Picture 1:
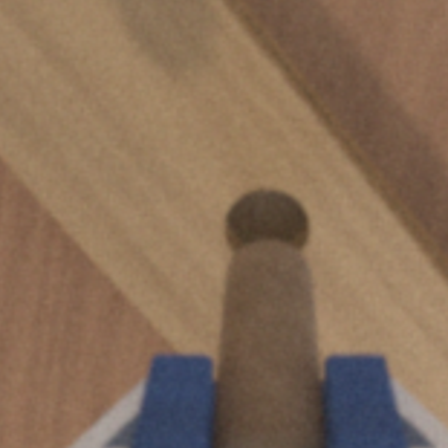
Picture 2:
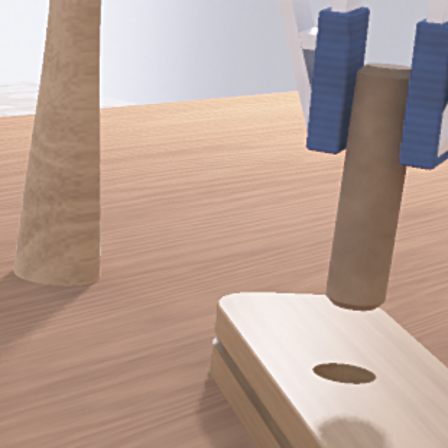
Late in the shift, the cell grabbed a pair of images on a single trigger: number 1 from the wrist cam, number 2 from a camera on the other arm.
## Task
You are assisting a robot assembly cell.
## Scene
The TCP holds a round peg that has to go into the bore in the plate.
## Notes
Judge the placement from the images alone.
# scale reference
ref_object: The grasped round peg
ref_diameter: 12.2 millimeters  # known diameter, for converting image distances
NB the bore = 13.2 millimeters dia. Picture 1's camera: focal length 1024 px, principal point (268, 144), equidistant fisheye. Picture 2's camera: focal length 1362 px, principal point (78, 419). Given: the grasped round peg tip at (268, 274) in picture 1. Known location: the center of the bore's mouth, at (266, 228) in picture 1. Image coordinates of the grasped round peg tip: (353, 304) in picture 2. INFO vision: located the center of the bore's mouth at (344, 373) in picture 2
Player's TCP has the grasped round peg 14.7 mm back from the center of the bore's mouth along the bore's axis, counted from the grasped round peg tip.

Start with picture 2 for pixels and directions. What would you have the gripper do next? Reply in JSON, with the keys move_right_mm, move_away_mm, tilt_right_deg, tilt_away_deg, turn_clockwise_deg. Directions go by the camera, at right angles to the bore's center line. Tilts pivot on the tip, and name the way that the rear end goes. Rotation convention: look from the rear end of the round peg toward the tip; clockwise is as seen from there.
{"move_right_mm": 0.1, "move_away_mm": -0.5, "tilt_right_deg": 0, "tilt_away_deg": 0, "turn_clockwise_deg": 0}
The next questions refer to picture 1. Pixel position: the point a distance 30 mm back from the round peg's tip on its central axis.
(268, 393)
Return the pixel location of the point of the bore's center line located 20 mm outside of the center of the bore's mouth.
(267, 289)
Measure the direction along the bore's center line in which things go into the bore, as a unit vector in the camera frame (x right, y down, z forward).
[0.00, -0.33, 0.94]
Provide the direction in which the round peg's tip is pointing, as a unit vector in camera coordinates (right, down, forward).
[0.00, -0.34, 0.94]
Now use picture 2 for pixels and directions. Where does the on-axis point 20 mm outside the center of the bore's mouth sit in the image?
(358, 280)
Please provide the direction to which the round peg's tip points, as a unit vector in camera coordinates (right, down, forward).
[-0.07, 0.93, 0.36]
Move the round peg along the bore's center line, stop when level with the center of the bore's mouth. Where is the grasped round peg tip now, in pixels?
(343, 372)
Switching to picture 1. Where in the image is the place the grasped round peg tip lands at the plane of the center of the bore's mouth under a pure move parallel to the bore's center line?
(268, 231)
